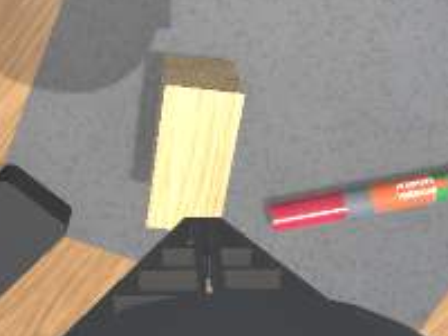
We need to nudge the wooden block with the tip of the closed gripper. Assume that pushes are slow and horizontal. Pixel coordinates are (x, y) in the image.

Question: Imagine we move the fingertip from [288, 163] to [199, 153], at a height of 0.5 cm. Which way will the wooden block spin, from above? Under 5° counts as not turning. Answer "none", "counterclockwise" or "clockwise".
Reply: clockwise

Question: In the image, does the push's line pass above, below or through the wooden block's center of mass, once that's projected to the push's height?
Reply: Below it

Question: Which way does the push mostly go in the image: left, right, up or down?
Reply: left
